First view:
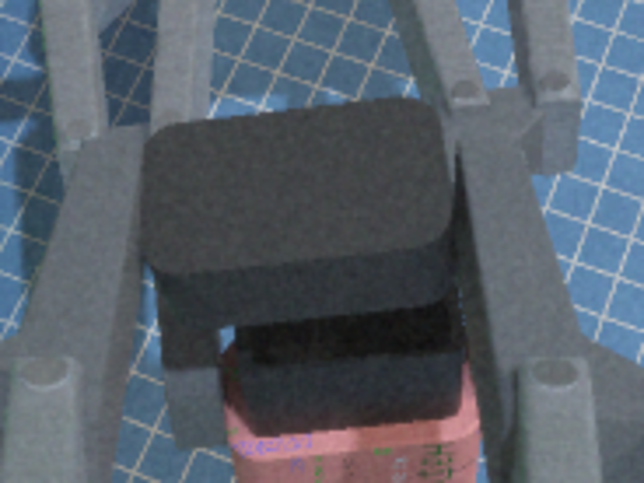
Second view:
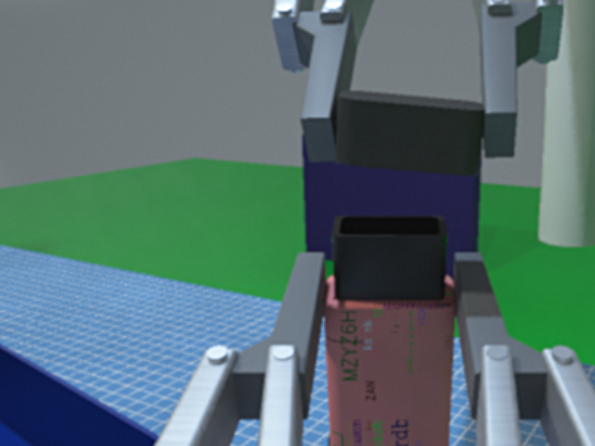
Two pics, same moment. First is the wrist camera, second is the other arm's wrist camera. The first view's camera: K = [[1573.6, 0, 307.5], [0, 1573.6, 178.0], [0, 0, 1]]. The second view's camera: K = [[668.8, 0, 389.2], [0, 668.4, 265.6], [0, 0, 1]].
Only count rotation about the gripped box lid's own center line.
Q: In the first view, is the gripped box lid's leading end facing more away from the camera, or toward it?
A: Away

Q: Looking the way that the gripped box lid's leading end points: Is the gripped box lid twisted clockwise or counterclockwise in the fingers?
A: Counterclockwise

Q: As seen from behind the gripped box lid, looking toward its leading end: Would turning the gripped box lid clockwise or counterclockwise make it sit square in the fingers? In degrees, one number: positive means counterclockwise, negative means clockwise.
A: -3.9

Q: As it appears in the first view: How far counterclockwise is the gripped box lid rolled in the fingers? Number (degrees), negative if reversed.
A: 3.9
